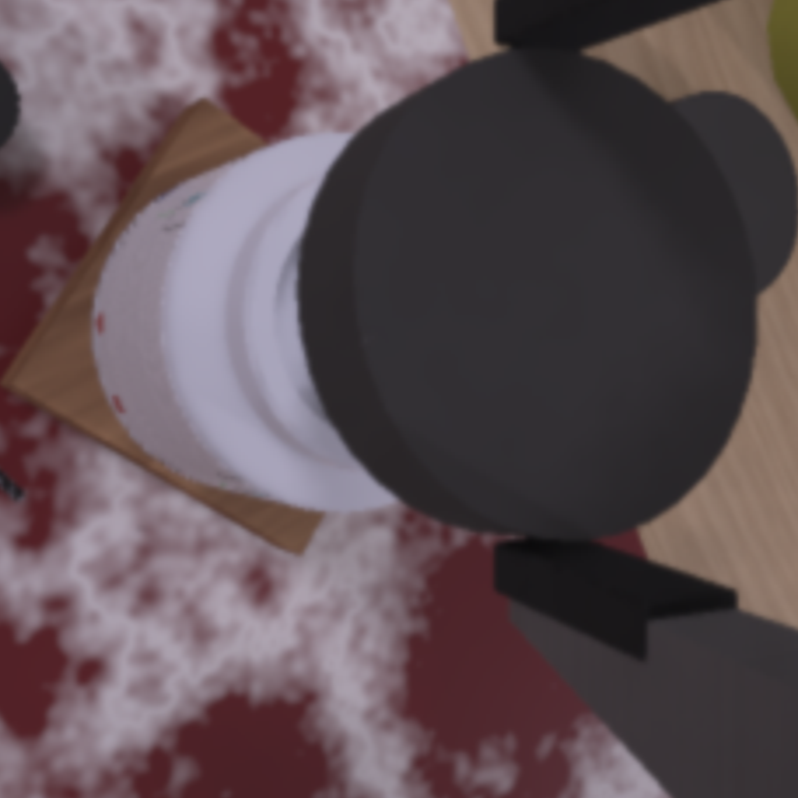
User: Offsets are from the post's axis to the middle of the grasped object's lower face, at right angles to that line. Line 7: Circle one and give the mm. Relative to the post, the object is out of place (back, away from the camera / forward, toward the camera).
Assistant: Forward, toward the camera, 10.1 mm

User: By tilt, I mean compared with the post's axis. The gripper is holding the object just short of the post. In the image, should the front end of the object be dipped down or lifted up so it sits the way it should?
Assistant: up

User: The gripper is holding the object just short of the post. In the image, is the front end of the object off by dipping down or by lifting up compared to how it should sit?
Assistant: down
